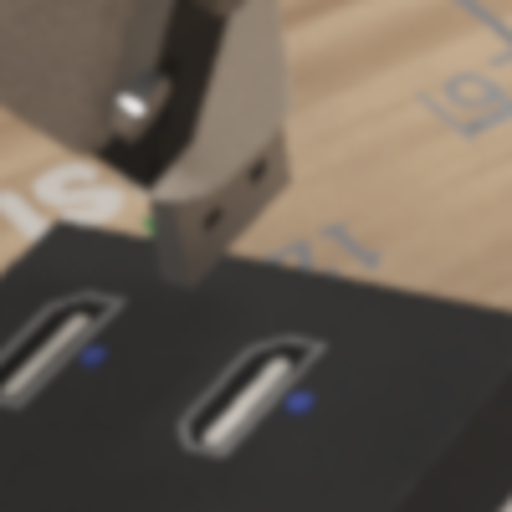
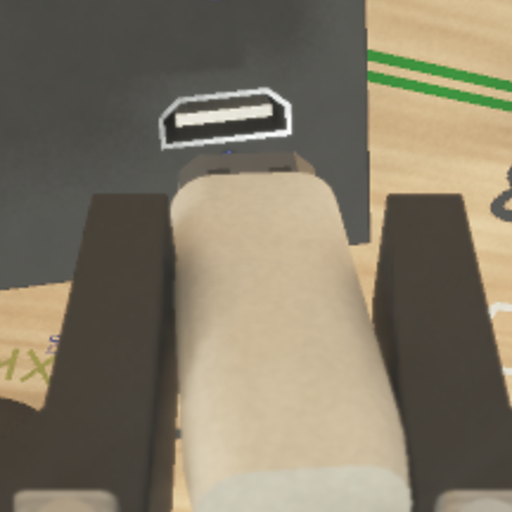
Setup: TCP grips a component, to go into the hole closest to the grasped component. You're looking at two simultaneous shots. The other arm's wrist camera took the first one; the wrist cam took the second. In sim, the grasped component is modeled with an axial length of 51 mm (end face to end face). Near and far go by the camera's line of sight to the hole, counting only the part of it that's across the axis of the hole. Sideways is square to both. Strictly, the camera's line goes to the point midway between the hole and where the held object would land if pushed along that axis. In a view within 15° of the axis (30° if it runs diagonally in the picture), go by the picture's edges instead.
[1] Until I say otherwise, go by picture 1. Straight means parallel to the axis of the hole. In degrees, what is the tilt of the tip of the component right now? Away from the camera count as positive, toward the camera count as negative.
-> +8°

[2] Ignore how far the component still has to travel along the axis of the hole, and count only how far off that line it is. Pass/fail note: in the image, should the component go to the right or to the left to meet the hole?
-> To the left

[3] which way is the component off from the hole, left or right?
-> right

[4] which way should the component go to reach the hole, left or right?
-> left

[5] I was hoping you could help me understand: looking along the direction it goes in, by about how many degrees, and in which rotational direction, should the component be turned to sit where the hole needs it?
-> 3° counterclockwise
